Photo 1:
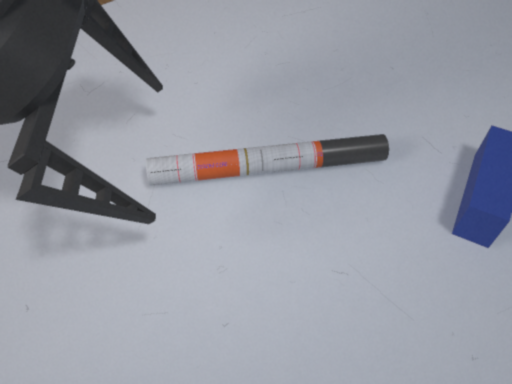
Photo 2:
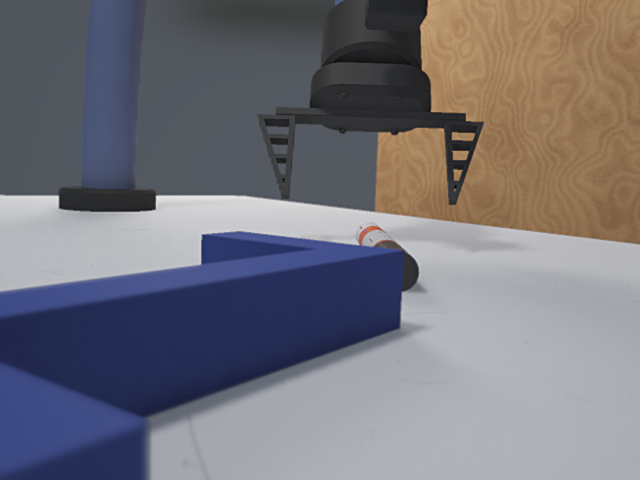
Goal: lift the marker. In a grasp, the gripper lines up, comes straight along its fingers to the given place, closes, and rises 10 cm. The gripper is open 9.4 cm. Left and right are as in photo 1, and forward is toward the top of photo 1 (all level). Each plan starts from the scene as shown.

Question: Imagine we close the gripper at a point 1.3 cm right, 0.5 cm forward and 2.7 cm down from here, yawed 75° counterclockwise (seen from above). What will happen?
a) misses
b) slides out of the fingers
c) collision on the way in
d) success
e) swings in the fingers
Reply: b

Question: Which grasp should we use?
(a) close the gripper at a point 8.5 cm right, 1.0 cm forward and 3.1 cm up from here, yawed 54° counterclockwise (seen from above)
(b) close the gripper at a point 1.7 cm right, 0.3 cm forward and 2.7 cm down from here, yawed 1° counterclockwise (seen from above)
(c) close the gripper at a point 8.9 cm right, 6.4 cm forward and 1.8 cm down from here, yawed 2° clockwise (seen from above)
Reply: (b)

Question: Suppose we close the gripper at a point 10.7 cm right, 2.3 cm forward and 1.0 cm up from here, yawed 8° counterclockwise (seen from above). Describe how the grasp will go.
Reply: The fingers miss it, and close on air.

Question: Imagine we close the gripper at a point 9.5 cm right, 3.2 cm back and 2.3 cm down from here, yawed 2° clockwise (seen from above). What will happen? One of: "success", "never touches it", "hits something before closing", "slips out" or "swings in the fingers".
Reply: hits something before closing

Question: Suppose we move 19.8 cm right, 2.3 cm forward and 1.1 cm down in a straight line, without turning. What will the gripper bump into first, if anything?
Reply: The Z-shaped piece
